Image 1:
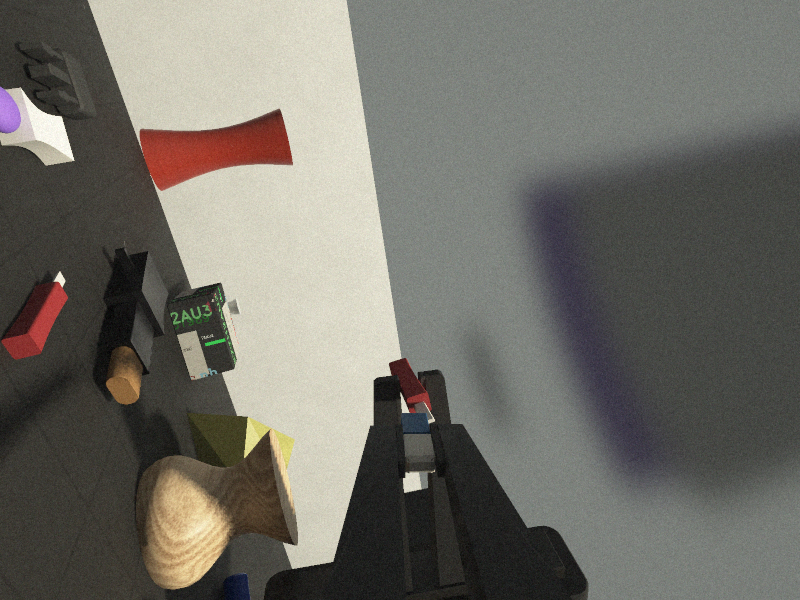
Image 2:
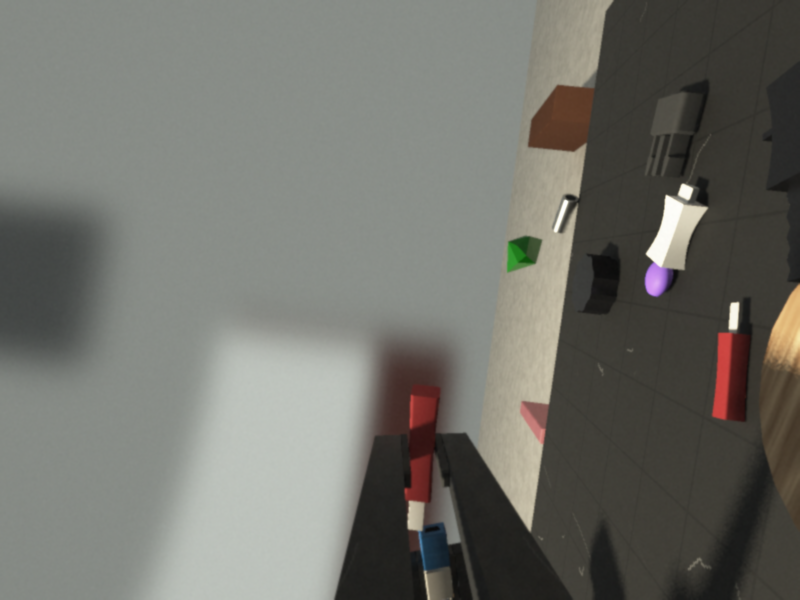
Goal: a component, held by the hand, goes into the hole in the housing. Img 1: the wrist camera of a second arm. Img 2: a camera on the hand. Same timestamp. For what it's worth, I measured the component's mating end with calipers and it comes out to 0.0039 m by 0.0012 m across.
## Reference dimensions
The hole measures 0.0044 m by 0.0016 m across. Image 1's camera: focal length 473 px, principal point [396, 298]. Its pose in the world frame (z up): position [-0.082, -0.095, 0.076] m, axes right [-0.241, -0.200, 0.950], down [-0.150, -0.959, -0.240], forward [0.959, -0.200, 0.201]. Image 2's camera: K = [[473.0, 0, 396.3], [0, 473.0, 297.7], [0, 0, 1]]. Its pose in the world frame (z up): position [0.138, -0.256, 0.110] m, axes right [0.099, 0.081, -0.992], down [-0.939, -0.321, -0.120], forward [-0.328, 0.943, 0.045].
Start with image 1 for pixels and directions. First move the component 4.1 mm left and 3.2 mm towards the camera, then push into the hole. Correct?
Not yet. Tilt the component's rear end 10° right and 6° away from the camera, pivoting on its tip. Roll it 13° counterclockwise, as seen from its rear end. Then make that move, and slide it straight in.
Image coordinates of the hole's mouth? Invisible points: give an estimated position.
[413, 419]
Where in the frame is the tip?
[428, 421]
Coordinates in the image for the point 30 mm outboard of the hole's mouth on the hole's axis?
[408, 380]
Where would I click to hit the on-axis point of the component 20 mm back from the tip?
[411, 390]
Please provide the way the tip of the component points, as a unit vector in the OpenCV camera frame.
[0.21, 0.26, -0.94]
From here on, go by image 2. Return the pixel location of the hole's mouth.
[432, 529]
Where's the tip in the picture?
[415, 528]
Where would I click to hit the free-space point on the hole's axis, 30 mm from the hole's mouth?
[420, 434]
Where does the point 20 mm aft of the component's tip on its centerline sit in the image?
[420, 460]
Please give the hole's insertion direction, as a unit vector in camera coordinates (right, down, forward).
[0.12, 0.94, 0.31]
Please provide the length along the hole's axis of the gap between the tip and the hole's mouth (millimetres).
3.7
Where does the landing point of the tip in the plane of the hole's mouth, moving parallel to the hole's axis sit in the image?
[416, 539]
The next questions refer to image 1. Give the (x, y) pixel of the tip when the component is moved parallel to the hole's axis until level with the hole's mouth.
[429, 427]
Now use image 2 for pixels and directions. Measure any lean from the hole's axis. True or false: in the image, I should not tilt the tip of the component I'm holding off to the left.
True
